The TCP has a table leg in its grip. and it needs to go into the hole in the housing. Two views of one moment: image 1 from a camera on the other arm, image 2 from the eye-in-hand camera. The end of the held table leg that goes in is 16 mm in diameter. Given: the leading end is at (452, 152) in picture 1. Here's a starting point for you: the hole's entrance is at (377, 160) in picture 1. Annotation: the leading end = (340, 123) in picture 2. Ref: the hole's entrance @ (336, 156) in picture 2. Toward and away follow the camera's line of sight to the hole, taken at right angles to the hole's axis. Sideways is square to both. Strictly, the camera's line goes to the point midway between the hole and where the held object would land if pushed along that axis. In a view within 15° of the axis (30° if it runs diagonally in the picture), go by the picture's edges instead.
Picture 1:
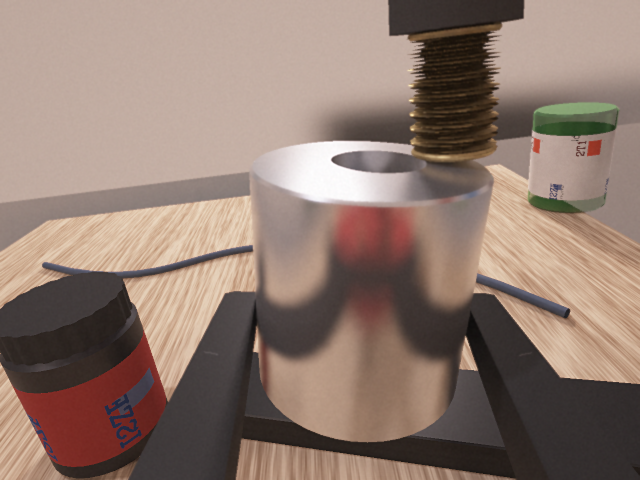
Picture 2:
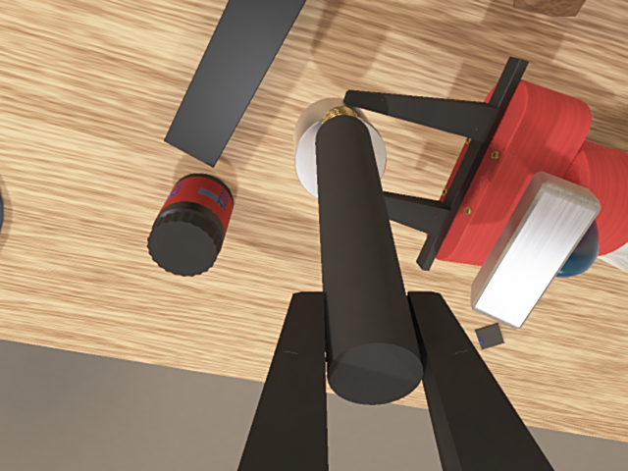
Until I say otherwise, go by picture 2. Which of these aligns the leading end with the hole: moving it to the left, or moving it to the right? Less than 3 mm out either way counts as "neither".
left
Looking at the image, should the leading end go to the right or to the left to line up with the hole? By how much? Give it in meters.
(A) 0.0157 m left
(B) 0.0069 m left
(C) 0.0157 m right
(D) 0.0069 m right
B
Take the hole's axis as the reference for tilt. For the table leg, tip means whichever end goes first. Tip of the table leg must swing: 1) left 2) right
1
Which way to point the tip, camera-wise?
Away from the camera.
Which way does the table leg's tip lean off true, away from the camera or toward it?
Toward
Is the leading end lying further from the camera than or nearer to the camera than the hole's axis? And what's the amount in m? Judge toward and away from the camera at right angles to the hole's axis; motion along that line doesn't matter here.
0.0131 m nearer
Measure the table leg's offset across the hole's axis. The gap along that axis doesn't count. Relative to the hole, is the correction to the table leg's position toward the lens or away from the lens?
Away from the lens
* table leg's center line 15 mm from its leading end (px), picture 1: (453, 67)
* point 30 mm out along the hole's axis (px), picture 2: (344, 178)
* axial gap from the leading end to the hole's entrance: 0.0010 m
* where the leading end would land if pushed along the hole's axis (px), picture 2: (340, 123)
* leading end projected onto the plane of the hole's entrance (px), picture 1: (452, 158)
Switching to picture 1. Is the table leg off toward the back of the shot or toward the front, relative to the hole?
Toward the back
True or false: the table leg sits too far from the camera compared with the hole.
True
